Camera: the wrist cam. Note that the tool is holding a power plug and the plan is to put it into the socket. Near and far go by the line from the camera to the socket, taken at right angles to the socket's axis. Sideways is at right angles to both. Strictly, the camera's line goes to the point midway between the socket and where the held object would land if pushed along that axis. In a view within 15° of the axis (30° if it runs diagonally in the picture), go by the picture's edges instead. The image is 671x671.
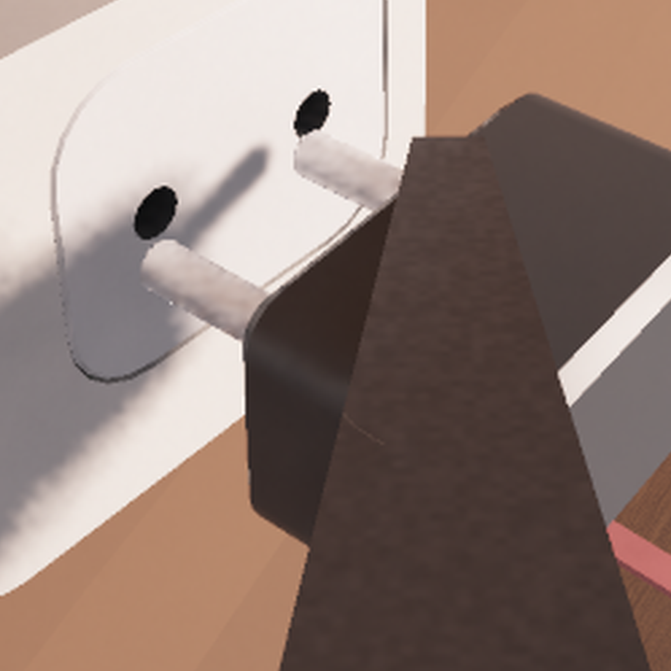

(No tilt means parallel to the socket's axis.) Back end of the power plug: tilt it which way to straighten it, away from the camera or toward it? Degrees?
Toward the camera, 4°
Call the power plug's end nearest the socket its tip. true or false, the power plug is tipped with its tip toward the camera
true
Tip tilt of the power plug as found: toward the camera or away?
As found, the tip is tilted 4° toward the camera.
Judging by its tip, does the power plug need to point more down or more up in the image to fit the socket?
up
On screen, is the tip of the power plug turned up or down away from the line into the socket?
down
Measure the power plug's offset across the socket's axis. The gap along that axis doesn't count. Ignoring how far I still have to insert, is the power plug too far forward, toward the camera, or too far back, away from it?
It's too far forward.
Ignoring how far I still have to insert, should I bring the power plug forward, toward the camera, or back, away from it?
I should bring it back.
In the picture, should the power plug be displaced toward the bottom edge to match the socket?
No
